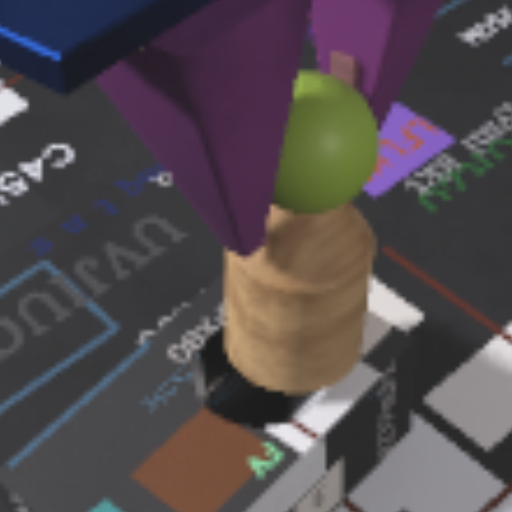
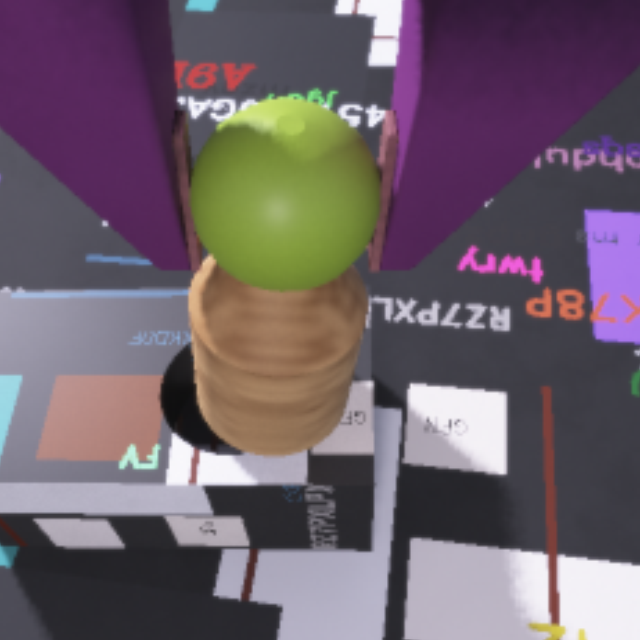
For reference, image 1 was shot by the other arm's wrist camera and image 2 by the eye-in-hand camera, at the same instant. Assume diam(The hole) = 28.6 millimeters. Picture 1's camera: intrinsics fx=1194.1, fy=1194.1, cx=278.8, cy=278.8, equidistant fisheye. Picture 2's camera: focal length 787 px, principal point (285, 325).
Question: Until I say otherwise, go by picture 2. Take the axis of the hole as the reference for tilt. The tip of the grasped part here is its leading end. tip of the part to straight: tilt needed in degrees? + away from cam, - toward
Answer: -3°

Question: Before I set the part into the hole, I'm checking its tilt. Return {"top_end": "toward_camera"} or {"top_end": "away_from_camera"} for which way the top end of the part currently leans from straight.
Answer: {"top_end": "toward_camera"}

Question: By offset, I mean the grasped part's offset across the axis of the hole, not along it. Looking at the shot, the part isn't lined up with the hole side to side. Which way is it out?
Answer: Right

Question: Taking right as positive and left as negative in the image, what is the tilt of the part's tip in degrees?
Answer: -6°

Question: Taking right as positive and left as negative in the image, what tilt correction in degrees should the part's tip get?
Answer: 6°

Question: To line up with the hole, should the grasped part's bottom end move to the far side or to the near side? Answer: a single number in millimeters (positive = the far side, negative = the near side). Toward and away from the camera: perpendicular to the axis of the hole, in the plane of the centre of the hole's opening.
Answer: 4

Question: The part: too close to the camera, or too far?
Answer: Too close
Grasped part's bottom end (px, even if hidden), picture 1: (293, 342)
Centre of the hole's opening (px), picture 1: (262, 369)
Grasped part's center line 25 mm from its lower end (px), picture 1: (300, 252)
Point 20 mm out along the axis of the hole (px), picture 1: (255, 305)
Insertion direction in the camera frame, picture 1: [0.05, 0.67, 0.74]
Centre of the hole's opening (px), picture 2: (234, 387)
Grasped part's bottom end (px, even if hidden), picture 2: (272, 388)
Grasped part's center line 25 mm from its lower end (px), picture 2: (278, 310)
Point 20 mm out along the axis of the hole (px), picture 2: (219, 326)
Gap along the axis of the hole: 3 mm
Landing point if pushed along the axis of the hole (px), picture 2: (274, 396)
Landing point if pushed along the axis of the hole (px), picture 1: (293, 351)
